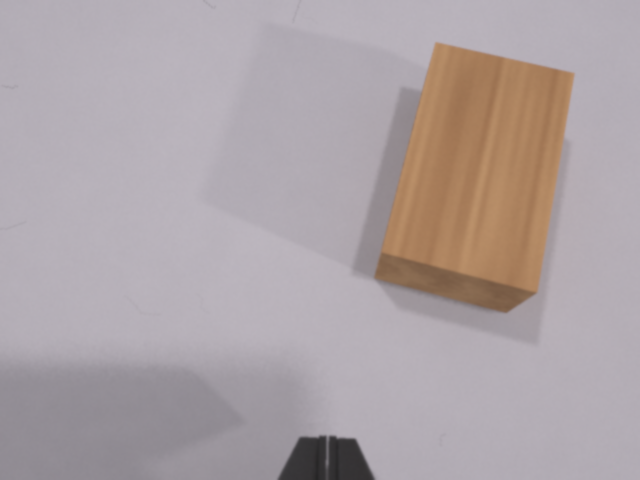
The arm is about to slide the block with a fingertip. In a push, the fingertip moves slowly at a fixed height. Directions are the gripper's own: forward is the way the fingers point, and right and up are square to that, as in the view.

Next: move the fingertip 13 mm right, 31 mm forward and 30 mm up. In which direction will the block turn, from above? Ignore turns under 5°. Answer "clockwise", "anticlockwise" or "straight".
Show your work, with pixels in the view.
The push goes from (327, 451) to (393, 225).
In the view, it goes mostly up.
The center of mass is at (471, 178). Projected to the push's height, it's at (475, 171).
The push's line passes left of the center of mass.
Pushing up, left of the center of mass, turns it clockwise.
Answer: clockwise

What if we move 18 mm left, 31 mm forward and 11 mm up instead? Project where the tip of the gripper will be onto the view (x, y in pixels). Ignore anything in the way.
(248, 301)

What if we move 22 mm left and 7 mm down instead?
(211, 475)
